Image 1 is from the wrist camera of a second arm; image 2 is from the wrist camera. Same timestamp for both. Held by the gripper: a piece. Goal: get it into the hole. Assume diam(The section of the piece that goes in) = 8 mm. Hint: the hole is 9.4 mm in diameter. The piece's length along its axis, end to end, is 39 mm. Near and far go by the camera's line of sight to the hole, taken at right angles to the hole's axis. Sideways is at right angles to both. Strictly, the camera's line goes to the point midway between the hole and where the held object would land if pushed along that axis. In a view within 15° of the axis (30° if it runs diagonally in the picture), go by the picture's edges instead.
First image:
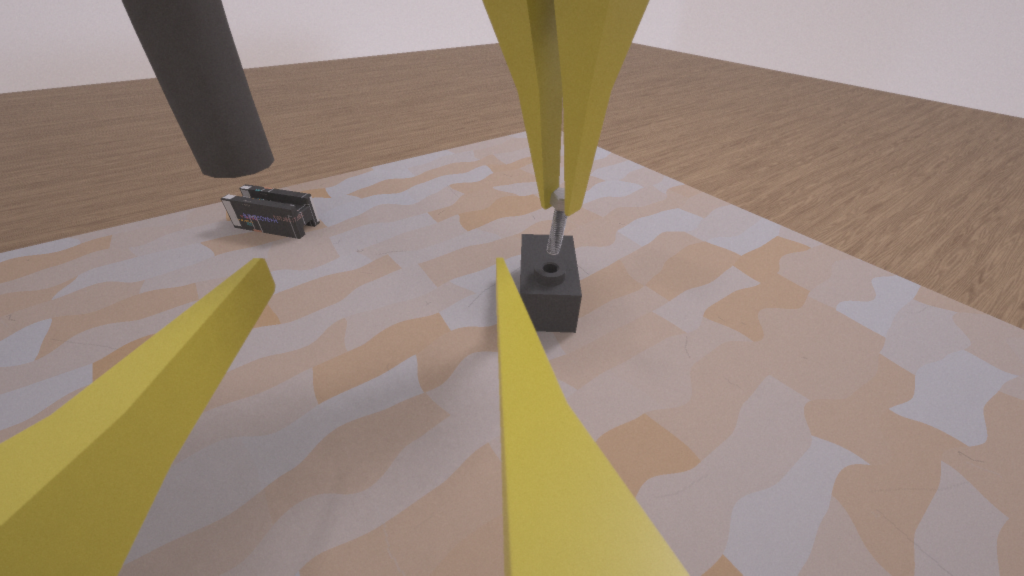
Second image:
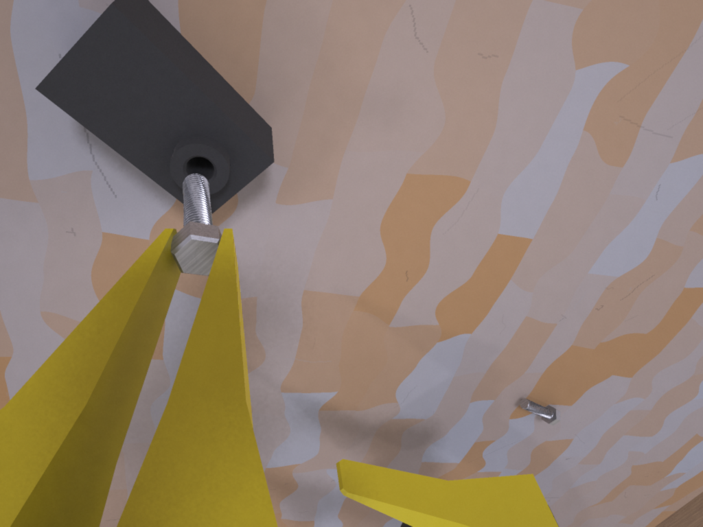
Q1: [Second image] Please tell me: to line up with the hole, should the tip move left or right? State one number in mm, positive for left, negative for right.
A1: -0.4
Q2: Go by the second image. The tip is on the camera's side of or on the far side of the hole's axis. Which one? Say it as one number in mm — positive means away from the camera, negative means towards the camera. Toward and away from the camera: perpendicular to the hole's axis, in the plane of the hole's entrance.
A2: -1.1
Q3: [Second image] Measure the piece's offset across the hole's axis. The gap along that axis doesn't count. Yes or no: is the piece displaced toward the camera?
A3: Yes
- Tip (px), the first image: [552, 251]
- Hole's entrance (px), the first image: [550, 267]
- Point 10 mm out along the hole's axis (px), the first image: [551, 253]
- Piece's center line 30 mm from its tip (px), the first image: [562, 208]
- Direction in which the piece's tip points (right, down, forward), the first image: [-0.10, 0.71, 0.70]
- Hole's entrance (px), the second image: [199, 170]
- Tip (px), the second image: [196, 184]
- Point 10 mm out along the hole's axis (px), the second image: [197, 184]
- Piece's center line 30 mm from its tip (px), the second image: [199, 237]
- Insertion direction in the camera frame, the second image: [-0.16, -0.62, 0.77]
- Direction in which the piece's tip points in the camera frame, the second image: [-0.27, -0.62, 0.74]
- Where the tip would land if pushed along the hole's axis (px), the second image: [199, 167]
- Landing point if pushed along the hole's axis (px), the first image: [551, 266]
